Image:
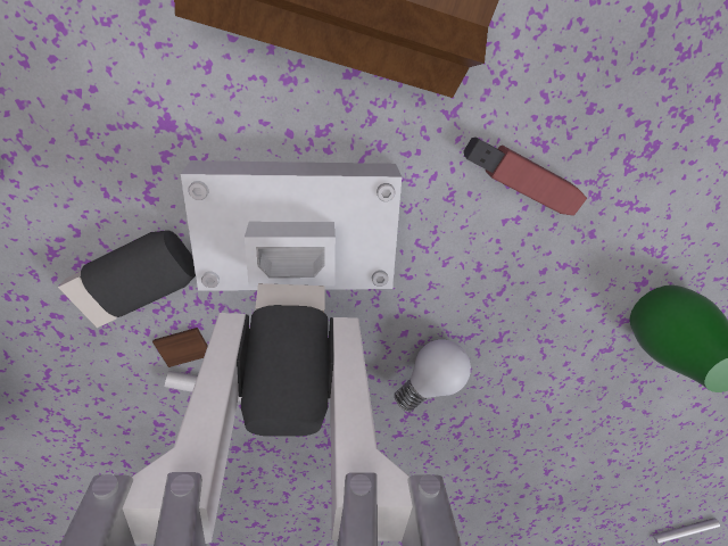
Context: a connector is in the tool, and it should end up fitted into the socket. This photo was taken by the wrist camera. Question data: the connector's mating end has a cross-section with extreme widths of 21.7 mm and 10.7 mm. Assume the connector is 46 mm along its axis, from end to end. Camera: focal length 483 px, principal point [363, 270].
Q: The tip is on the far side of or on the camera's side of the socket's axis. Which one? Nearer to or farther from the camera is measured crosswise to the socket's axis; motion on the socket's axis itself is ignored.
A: far side
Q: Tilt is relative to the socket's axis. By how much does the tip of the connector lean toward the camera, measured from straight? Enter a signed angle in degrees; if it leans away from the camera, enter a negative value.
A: 22°
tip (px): [291, 293]
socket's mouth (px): [291, 262]
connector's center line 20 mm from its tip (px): [288, 345]
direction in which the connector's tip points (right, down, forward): [-0.04, -0.78, 0.62]
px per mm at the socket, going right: 2.9
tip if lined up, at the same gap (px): [289, 277]
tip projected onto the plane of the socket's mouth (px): [292, 278]
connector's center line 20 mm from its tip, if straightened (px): [288, 329]
